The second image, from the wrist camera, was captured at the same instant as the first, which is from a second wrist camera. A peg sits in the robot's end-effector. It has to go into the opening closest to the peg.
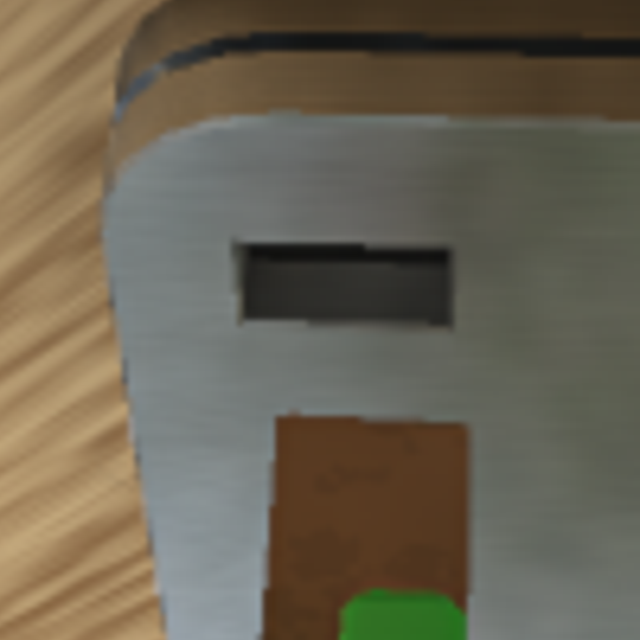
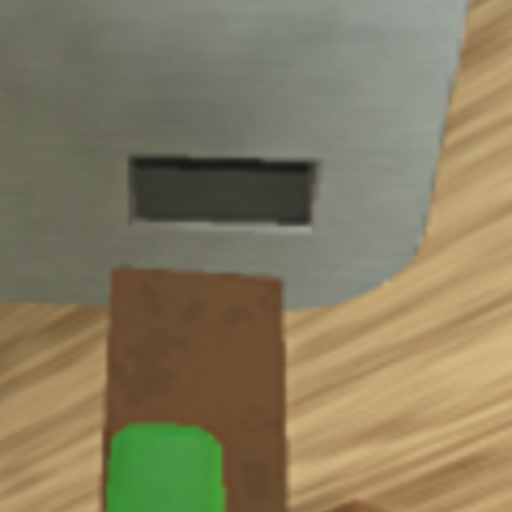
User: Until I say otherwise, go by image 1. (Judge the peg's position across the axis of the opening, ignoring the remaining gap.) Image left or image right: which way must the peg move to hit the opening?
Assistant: Image left
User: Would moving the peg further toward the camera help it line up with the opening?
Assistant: Yes
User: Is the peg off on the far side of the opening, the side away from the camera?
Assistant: Yes
